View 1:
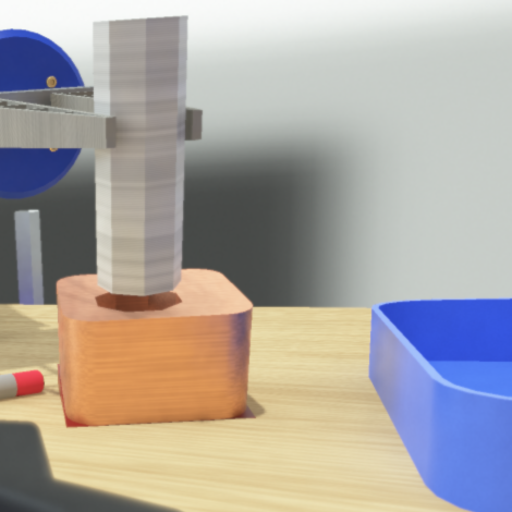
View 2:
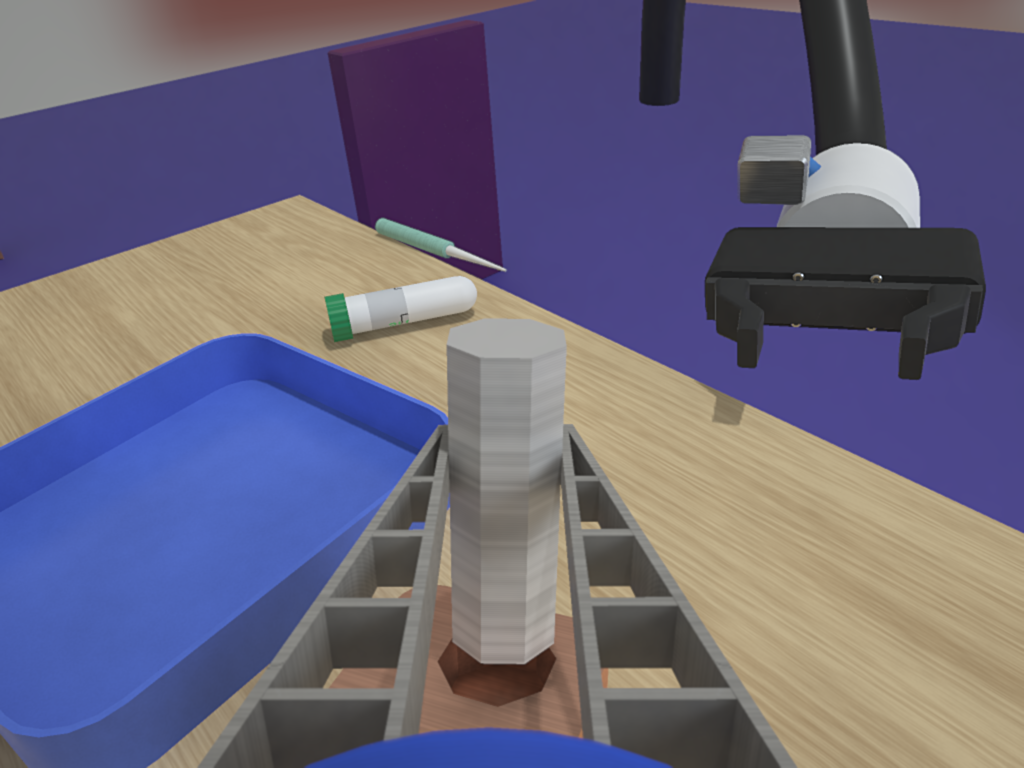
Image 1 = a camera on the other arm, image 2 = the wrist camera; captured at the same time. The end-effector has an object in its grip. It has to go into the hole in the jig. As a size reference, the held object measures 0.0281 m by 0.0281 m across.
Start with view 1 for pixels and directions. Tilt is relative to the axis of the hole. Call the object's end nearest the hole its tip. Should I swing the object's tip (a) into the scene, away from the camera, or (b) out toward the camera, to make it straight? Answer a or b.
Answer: b
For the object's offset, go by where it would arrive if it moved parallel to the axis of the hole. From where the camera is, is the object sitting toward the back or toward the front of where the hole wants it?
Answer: front
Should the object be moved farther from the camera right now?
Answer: Yes
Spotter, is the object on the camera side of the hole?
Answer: Yes
